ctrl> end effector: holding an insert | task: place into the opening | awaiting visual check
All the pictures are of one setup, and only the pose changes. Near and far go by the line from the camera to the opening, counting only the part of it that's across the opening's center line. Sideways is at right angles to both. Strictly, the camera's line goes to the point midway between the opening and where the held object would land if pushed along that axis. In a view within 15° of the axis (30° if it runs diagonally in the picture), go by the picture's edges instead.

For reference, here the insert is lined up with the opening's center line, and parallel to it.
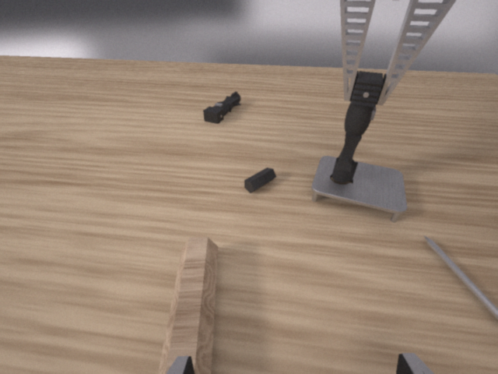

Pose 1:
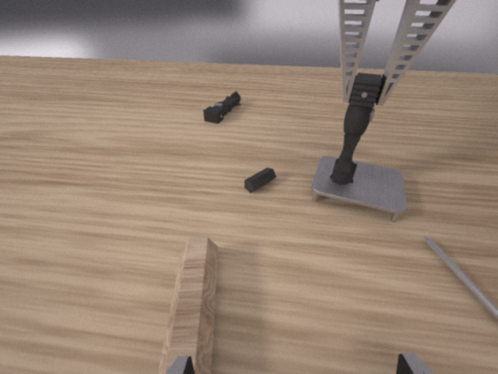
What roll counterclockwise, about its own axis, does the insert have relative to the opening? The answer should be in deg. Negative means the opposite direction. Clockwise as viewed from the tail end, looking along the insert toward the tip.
-1

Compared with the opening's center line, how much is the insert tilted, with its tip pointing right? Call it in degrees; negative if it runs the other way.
1

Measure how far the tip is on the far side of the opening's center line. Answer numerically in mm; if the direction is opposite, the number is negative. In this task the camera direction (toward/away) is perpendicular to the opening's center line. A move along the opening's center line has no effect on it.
-1.9

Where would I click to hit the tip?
[339, 179]

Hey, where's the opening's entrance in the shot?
[340, 178]

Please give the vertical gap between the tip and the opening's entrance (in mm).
0.5 mm

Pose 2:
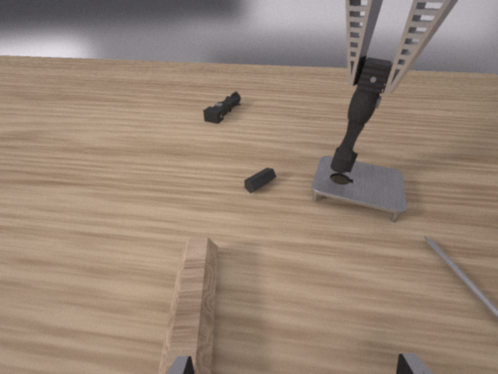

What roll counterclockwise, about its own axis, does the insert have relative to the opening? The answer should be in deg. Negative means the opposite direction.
-2

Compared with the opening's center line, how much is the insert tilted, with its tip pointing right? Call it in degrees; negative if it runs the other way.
-4

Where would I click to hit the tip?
[338, 168]

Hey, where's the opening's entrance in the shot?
[340, 178]

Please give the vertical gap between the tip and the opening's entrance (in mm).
10.6 mm

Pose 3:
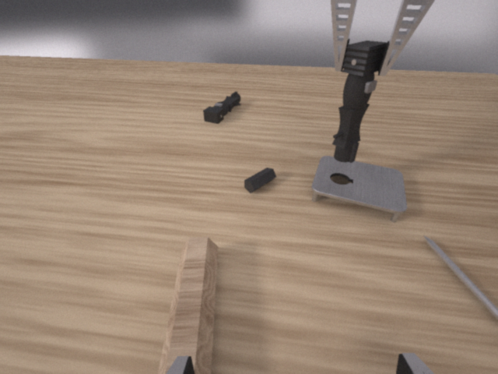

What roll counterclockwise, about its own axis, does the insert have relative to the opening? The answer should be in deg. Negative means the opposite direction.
-30

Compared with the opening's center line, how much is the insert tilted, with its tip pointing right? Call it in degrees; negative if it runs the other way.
3

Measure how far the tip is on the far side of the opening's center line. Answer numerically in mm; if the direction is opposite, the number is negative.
2.5

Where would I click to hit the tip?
[342, 157]

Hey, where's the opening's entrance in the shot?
[340, 178]

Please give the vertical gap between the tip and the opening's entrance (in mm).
20.9 mm

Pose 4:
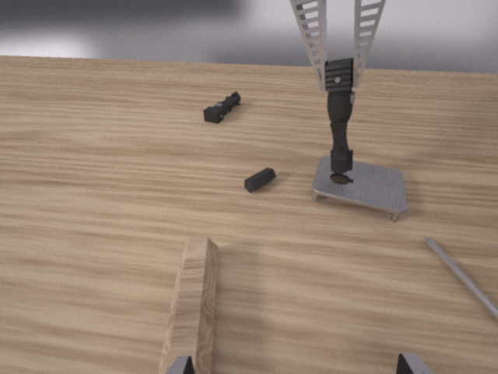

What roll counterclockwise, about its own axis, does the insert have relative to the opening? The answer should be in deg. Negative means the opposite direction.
-1

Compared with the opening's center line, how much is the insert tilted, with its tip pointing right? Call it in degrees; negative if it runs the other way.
13

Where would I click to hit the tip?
[339, 169]

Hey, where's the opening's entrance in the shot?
[340, 178]

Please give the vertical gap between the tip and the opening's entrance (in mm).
10.7 mm

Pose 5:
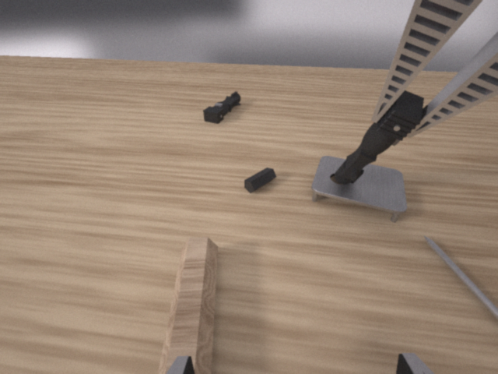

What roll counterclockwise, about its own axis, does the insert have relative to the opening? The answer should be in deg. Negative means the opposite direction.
-1

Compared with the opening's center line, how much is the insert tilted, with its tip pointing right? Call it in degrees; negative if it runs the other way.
-16

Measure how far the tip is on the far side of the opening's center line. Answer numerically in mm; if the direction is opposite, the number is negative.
-2.1

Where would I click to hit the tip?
[342, 177]

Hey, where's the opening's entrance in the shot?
[340, 178]

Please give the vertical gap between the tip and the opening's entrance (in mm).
3.4 mm

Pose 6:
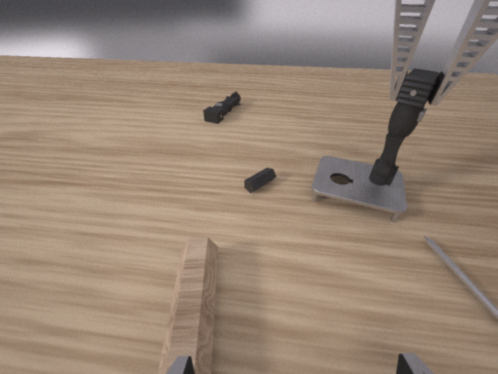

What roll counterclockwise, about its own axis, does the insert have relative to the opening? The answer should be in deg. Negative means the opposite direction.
-17

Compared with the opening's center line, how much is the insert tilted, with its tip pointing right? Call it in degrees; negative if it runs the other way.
0

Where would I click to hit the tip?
[378, 180]

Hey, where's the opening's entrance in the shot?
[340, 178]

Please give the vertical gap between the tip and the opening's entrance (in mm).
5.9 mm

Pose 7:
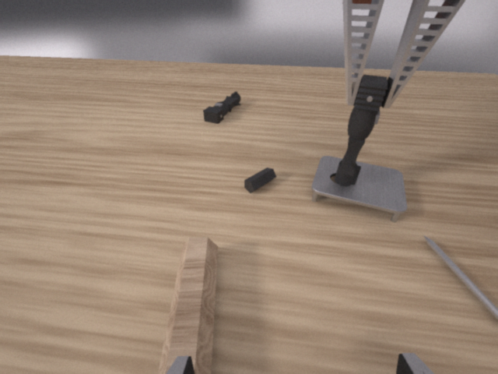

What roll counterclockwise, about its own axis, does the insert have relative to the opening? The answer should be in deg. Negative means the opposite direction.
-1

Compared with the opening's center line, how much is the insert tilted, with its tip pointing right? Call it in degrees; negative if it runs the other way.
0

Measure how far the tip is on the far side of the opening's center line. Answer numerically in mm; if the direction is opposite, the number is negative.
-3.2

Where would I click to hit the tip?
[343, 181]

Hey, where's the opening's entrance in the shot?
[340, 178]

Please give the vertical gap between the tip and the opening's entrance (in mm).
0.2 mm
